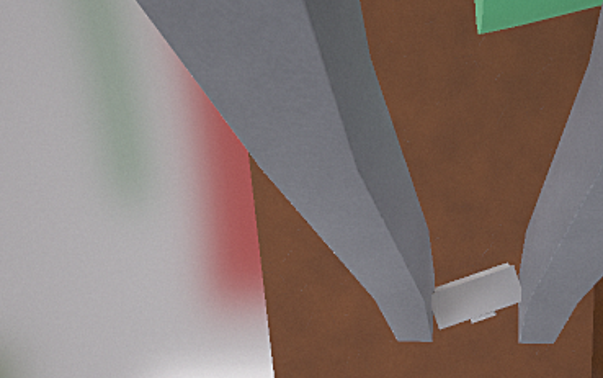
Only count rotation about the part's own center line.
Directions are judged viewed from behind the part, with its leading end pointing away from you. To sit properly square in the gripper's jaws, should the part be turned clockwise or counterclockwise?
clockwise
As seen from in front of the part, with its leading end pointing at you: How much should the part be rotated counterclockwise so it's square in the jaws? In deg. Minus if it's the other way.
20
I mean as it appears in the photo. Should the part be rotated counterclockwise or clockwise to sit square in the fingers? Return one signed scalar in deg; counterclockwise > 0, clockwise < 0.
-20
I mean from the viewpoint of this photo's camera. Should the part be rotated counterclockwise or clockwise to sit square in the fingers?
clockwise
